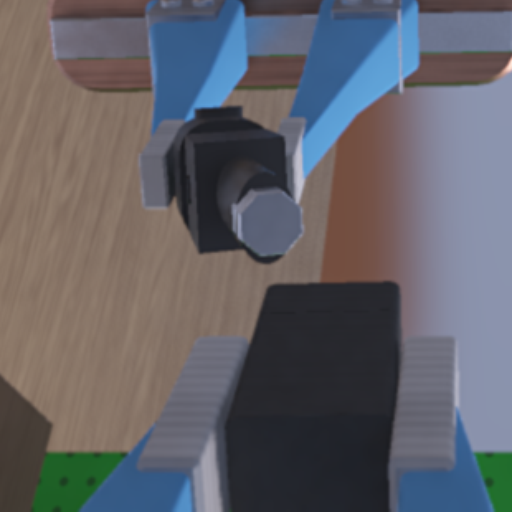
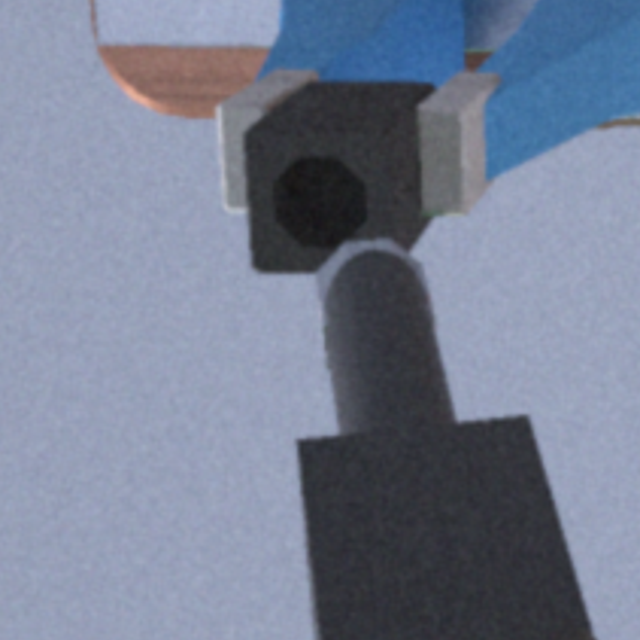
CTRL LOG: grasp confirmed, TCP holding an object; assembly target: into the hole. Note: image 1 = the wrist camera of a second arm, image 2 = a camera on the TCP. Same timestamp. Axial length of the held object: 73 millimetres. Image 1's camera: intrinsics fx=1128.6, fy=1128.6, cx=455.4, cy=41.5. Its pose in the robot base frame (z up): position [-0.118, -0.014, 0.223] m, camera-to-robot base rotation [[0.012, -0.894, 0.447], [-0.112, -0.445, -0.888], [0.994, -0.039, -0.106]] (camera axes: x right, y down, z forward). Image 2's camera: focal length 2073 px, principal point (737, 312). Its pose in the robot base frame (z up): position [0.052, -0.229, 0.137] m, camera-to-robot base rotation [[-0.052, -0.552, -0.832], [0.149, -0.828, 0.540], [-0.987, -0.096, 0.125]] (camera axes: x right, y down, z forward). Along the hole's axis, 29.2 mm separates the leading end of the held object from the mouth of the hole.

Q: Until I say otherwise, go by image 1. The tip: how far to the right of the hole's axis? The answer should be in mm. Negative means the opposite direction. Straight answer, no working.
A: -10
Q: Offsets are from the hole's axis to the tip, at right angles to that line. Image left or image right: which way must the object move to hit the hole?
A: Image right
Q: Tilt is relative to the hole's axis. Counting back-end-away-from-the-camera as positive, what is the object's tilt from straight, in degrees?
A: 18 degrees
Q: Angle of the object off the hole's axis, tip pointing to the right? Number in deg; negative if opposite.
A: 11
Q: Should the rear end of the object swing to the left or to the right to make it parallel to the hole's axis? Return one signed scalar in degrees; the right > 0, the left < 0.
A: 11
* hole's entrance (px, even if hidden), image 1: (335, 341)
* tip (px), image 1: (271, 224)
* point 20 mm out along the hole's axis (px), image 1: (348, 258)
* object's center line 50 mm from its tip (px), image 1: (231, 183)
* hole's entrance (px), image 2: (320, 202)
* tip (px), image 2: (369, 285)
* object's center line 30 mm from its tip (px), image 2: (415, 515)
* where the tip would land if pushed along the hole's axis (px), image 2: (434, 196)
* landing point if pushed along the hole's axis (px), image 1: (233, 338)
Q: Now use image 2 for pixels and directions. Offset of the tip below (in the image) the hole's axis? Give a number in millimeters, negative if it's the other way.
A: -1
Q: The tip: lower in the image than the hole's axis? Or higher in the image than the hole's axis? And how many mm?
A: higher, 1 mm
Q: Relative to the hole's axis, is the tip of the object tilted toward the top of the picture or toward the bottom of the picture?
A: up
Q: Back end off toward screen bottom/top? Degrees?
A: Toward screen bottom, 14°
